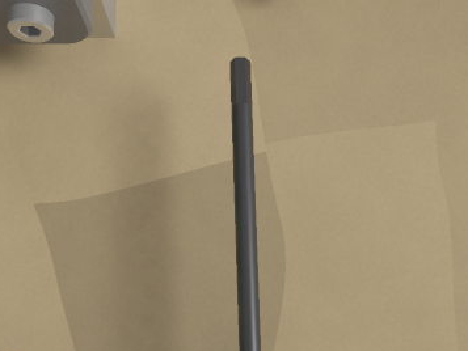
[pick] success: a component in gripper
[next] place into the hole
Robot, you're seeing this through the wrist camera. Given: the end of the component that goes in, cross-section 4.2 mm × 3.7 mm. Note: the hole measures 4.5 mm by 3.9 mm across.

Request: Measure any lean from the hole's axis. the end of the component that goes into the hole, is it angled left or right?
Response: left

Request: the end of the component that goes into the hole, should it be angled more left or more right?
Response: right

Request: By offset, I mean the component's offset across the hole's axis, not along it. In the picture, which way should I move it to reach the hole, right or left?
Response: left

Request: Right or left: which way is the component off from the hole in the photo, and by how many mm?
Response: Right, 41 mm
